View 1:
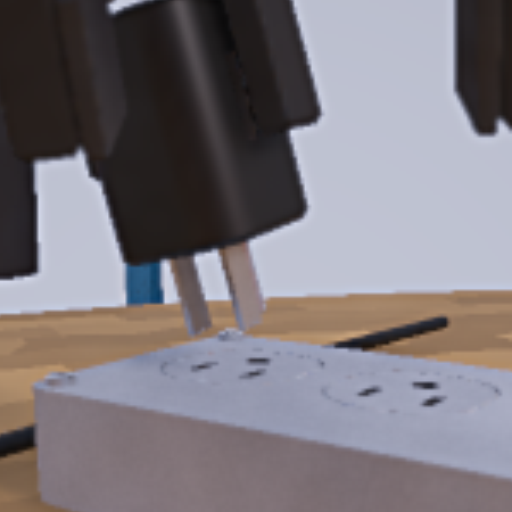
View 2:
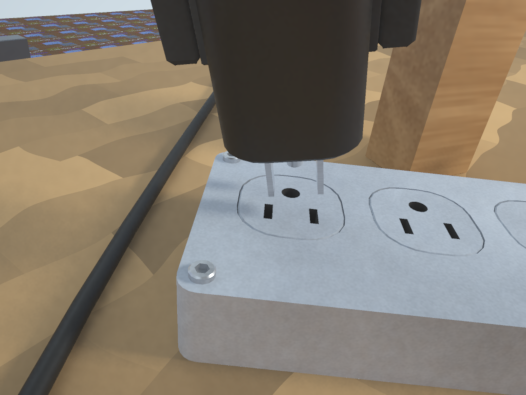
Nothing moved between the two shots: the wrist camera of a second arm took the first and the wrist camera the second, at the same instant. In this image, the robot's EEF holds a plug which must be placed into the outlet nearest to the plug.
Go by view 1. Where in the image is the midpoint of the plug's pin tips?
[239, 321]

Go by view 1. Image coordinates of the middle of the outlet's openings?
[242, 365]

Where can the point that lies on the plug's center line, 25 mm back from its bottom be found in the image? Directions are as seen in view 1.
[208, 203]

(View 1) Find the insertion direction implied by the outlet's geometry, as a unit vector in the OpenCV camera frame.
[0.01, 0.96, 0.29]

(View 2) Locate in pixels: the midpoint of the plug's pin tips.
[295, 176]

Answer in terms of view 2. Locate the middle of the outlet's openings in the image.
[290, 203]

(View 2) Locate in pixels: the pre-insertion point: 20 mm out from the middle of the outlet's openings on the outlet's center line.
[300, 140]

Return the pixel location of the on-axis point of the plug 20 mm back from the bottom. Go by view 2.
[291, 112]

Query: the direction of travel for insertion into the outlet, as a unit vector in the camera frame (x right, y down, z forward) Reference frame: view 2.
[-0.09, 0.84, 0.54]

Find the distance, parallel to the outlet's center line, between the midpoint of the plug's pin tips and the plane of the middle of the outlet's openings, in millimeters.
9 mm

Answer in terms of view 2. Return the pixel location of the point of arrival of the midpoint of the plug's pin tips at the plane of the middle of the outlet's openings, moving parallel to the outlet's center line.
[290, 205]

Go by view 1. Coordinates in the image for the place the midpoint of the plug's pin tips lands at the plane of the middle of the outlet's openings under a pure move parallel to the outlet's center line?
[240, 366]

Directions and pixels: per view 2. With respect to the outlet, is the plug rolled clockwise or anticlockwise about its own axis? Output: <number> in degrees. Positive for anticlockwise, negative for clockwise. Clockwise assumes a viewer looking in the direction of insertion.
0

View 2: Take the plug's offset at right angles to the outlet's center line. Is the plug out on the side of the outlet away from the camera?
No

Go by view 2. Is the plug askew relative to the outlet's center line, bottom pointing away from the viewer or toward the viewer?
Away

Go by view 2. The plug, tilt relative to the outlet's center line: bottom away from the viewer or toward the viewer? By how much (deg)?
11° away

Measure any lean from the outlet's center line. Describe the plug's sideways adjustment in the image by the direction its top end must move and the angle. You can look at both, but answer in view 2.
Right, 10°
